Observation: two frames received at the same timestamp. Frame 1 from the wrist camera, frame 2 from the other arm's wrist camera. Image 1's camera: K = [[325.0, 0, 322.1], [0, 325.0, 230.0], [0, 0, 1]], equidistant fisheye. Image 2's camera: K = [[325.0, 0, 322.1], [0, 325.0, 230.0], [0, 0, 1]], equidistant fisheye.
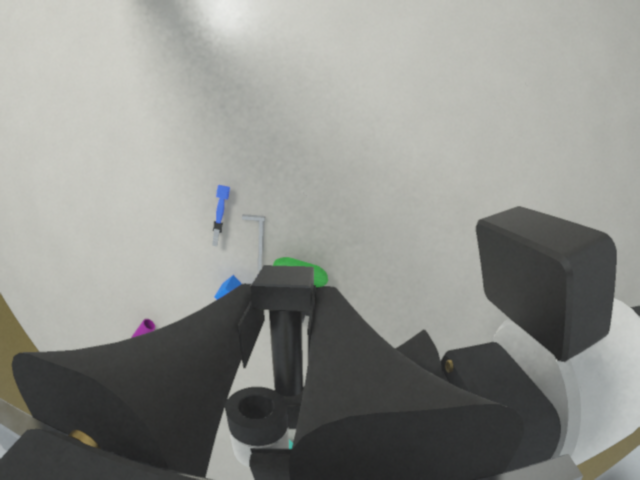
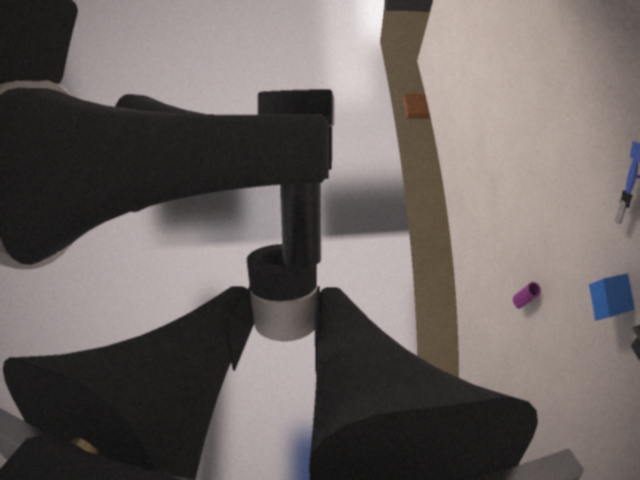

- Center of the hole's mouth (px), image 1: [256, 406]
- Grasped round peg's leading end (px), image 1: [288, 387]
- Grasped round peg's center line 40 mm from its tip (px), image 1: [284, 277]
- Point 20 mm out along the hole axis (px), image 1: [251, 358]
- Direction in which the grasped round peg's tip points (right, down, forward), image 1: [-0.01, 0.97, 0.22]
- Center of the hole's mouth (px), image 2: [281, 256]
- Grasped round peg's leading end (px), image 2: [302, 259]
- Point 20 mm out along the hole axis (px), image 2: [277, 188]
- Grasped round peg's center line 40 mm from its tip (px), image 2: [299, 97]
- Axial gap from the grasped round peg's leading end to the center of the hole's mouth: 3.5 mm
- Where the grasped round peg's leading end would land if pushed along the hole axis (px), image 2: [302, 272]
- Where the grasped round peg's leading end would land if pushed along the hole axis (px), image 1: [289, 394]
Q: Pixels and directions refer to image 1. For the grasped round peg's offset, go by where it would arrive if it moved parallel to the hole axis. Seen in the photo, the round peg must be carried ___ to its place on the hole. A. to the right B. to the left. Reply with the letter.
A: B
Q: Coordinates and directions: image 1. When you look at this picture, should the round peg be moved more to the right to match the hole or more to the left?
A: left
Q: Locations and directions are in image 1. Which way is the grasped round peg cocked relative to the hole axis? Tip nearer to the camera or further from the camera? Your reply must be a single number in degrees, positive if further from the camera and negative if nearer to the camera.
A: -1
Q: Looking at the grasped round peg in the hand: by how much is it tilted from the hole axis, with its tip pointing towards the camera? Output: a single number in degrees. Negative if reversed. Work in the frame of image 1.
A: 1
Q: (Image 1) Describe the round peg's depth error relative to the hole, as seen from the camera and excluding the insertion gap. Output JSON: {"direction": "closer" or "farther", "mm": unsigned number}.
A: {"direction": "farther", "mm": 5.3}
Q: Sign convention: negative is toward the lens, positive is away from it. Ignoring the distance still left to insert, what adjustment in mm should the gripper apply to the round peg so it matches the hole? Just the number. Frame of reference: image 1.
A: -5.3
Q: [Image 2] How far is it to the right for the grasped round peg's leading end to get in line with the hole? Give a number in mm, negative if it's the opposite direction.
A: -5.6
